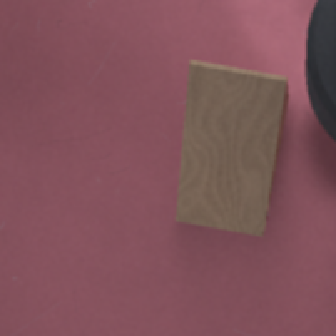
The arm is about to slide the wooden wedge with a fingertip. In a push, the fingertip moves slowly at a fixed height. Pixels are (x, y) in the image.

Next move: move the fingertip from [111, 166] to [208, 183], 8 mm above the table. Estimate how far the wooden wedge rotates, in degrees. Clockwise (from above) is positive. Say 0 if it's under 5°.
-21
